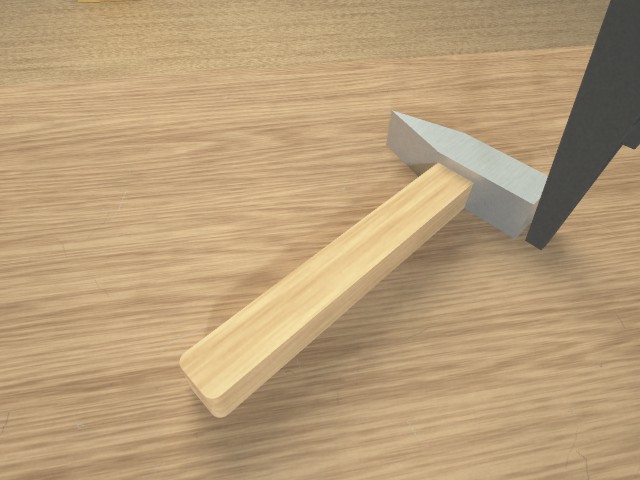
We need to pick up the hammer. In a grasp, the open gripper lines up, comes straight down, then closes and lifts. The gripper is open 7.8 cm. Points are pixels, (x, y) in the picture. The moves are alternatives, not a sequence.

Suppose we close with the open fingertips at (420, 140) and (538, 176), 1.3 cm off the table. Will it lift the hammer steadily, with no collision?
No.

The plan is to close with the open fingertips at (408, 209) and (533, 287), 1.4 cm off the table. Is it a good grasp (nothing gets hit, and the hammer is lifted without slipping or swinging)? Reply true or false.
false

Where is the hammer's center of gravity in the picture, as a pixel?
(460, 181)
